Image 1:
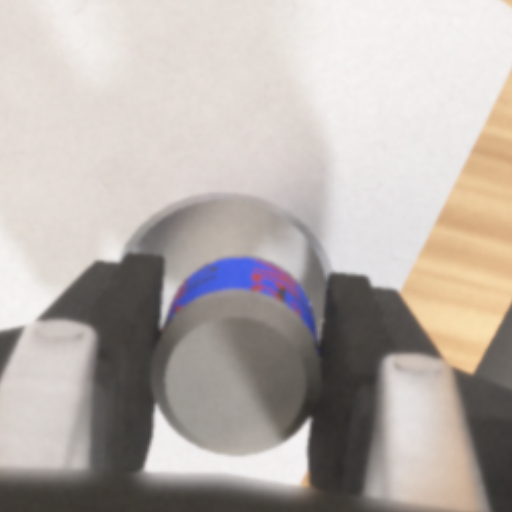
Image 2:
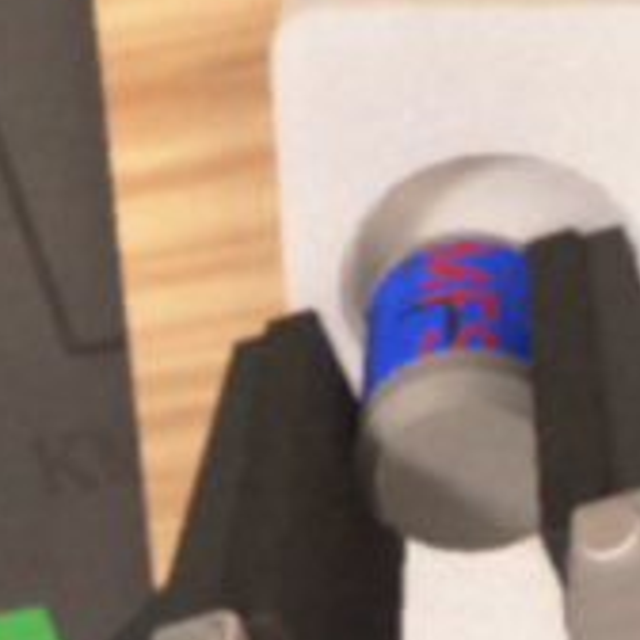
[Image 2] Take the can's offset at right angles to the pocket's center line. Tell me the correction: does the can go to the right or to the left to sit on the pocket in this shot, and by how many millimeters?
To the right, 3.1 millimeters
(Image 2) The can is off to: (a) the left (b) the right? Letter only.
a
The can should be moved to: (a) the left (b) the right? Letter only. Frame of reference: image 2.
b
